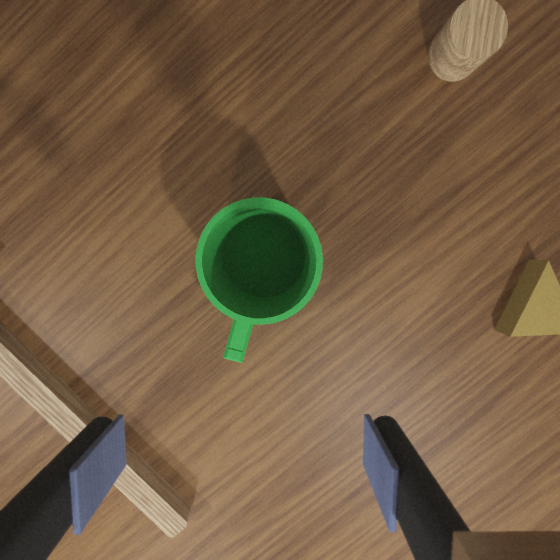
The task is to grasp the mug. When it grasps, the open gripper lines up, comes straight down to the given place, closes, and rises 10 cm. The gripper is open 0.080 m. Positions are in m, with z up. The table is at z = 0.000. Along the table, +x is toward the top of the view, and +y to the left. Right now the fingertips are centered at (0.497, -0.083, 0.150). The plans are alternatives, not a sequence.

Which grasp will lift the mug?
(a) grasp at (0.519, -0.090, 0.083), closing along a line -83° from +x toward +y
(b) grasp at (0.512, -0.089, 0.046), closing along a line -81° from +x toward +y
(b)
